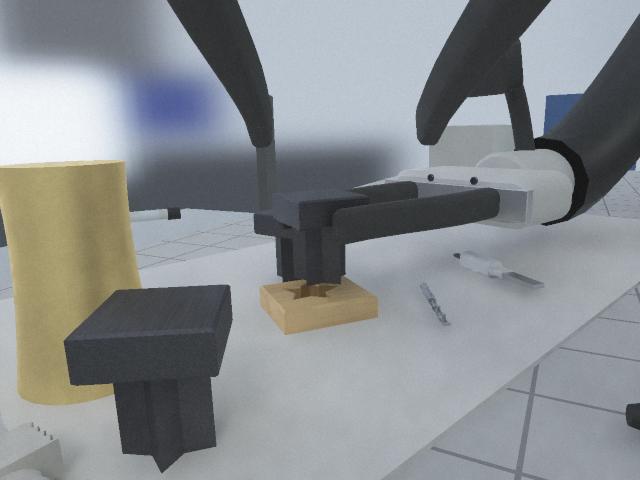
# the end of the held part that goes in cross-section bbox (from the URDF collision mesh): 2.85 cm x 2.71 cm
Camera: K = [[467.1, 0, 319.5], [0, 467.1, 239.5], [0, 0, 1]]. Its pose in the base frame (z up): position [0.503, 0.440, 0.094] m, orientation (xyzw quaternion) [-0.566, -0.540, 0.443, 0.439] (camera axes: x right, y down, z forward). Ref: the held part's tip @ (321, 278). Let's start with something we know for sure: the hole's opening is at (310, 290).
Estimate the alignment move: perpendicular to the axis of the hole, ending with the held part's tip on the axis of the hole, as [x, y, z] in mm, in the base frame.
[1.2, -5.9, 0.0]

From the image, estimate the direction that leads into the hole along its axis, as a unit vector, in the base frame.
[0.00, 0.00, -1.00]

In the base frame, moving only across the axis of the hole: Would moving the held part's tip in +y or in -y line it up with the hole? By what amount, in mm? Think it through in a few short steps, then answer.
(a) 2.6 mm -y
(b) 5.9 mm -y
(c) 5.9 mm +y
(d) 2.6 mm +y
Move right ≈ -5.9 mm, along [0.01, 1.00, 0.00]
Move away from the camera ≈ -1.2 mm, along [-1.00, 0.01, 0.00]
y: -5.9 × 1.0 + -1.2 × 0.01 = -5.9 mm
=> b

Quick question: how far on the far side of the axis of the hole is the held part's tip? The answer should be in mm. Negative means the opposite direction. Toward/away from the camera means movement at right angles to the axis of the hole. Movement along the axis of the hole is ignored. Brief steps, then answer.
Tip at (321, 278), hole at (310, 290)
Gap along the axis ≈ 6.2 mm
Pushed straight in, it lands at (321, 289)
Its miss has a component of 0.7 px away from the camera
Scale that way ≈ 0.6 px/mm
Offset = 0.7 / 0.6 = 1.2 mm
=> 1.2

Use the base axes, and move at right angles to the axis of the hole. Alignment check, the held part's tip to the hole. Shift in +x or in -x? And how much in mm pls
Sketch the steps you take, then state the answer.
Move right ≈ -5.9 mm, along [0.01, 1.00, 0.00]
Move away from the camera ≈ -1.2 mm, along [-1.00, 0.01, 0.00]
x: -5.9 × 0.01 + -1.2 × -1.0 = 1.1 mm
=> +x, 1.1 mm

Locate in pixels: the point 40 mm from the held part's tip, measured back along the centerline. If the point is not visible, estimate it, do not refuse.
(319, 204)

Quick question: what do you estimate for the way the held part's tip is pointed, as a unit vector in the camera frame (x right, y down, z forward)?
[0.03, 0.97, 0.22]
